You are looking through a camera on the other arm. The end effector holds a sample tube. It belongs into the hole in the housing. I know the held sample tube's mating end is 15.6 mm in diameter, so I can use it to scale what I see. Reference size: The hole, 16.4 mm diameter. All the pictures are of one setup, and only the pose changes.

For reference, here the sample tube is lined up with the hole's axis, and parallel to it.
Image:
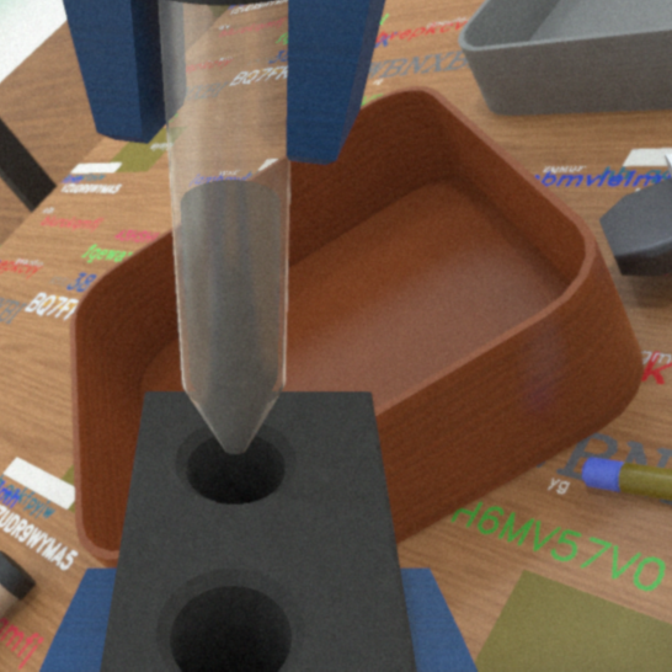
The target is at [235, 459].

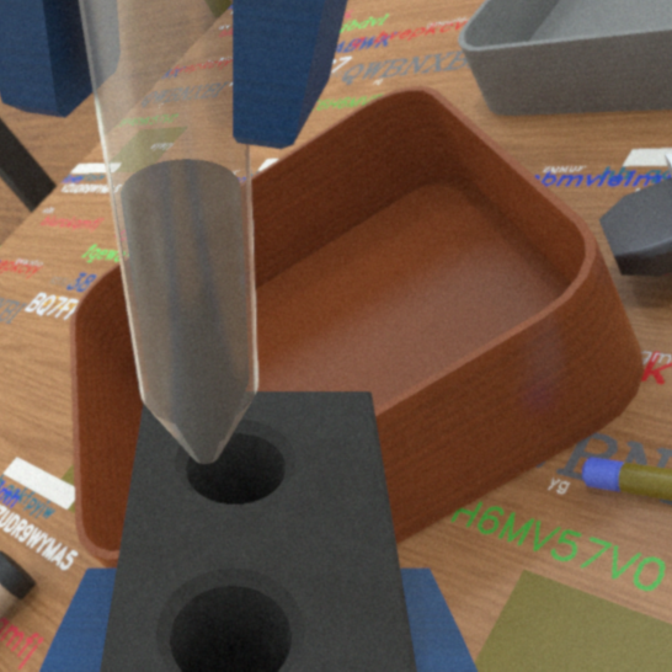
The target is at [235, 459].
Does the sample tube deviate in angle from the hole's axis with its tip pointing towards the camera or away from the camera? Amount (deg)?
5° away

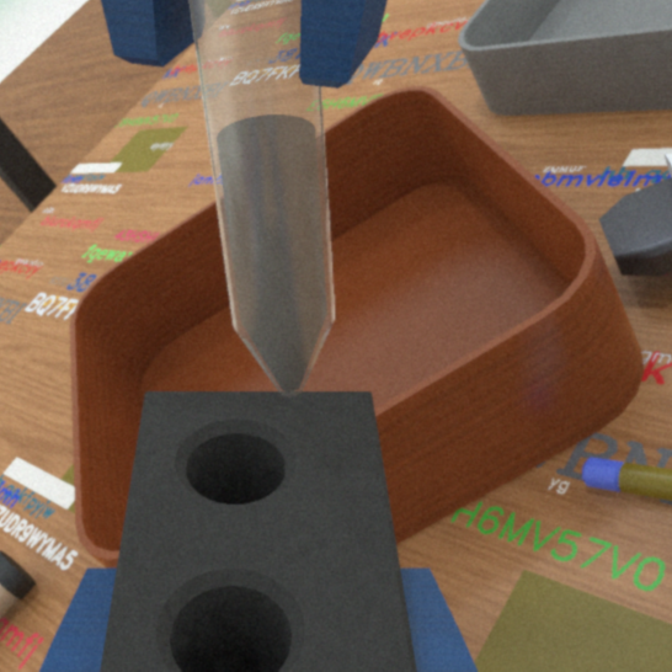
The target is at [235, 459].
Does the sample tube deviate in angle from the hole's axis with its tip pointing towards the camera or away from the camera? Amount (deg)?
1° towards

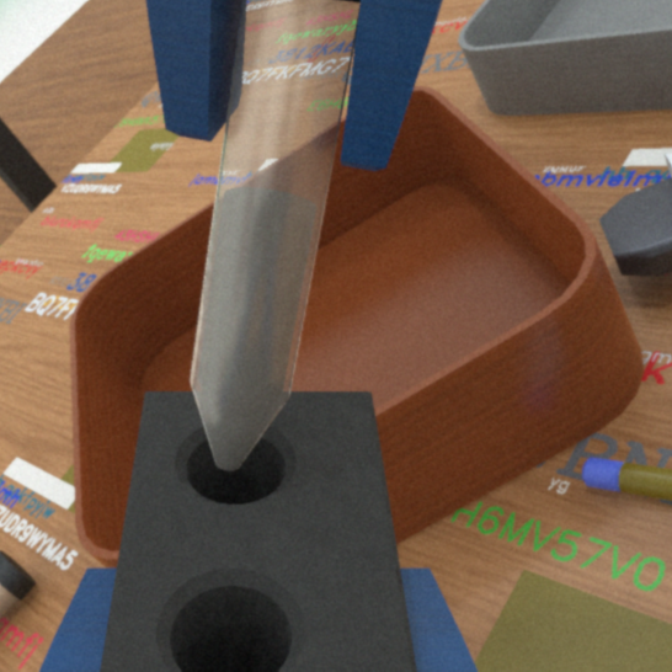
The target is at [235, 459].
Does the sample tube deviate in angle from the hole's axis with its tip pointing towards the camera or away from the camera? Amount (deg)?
13° towards

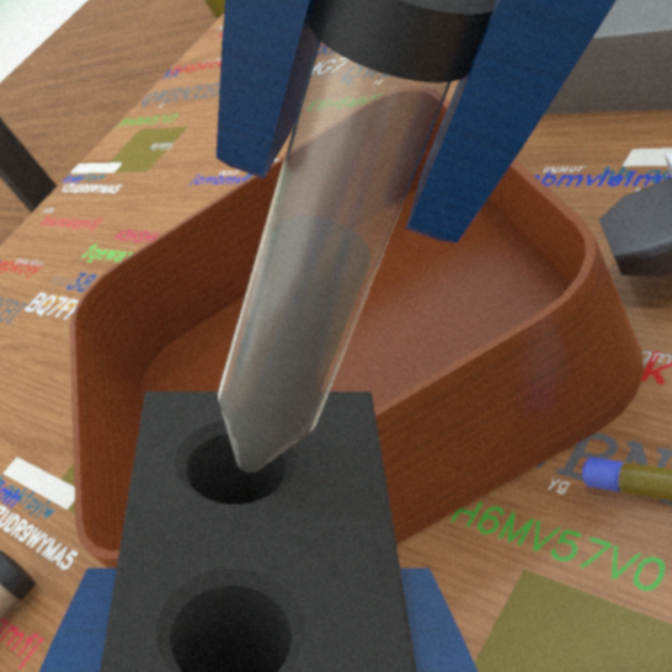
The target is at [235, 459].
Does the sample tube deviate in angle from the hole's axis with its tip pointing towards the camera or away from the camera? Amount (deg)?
5° away

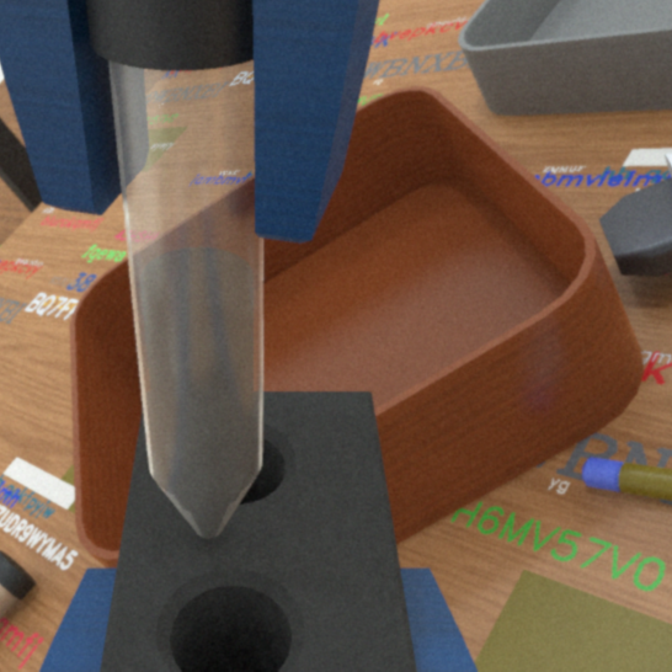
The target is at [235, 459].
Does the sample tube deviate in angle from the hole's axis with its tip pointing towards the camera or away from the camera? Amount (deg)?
0°

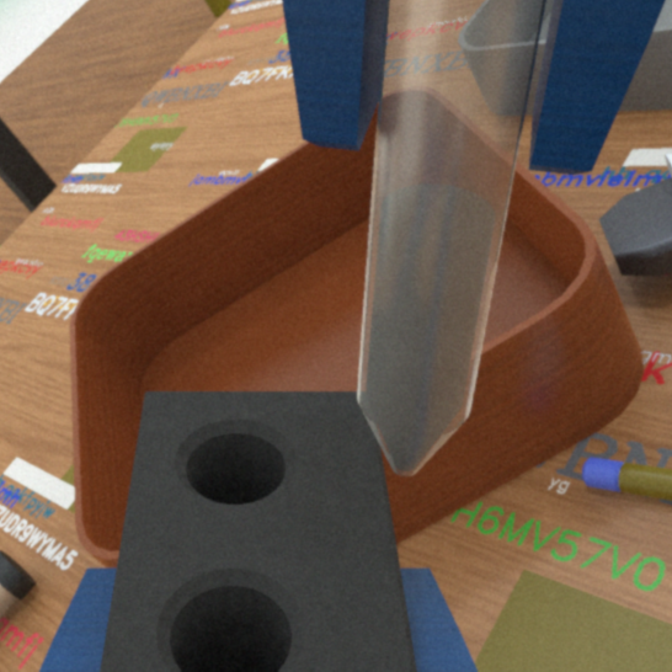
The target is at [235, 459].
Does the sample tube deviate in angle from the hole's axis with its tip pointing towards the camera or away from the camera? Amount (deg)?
3° away

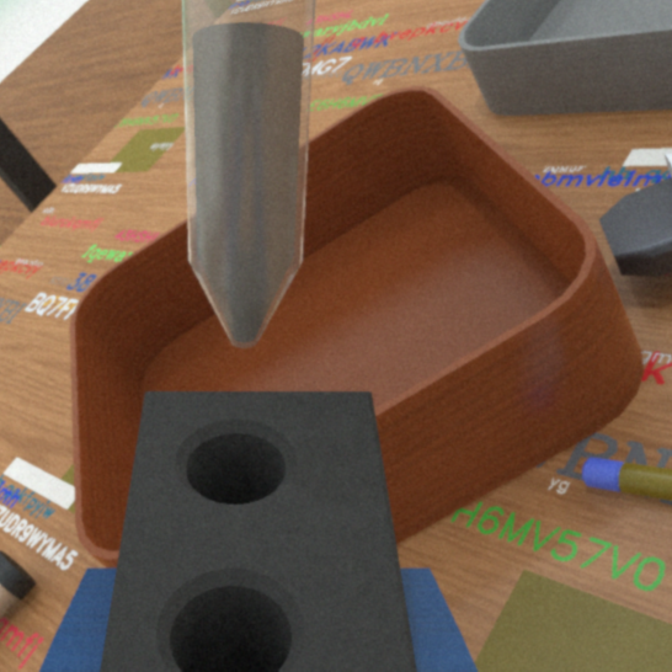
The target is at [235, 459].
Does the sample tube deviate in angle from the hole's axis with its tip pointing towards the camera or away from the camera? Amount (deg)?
2° towards
